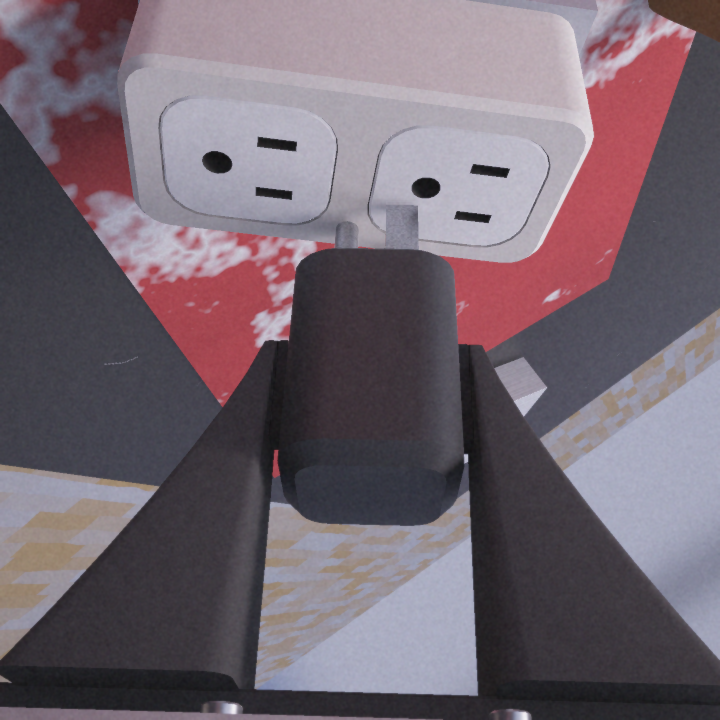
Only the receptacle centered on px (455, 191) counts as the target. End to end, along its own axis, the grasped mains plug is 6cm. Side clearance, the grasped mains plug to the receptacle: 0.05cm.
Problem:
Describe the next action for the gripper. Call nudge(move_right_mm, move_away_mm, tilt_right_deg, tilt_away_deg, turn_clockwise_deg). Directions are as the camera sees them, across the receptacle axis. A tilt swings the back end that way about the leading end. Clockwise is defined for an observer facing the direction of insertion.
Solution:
nudge(16.1, -9.5, 0, 1, 8)
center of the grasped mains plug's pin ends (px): [375, 228]
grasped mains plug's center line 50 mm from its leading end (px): [371, 442]
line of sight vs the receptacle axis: 45 degrees
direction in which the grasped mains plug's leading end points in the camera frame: [0.03, -0.83, 0.56]
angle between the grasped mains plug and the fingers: 0 degrees
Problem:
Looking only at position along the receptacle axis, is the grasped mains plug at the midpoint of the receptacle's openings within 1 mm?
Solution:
yes
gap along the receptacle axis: 0 mm
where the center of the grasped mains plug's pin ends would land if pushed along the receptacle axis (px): [375, 227]
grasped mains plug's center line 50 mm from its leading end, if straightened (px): [370, 445]
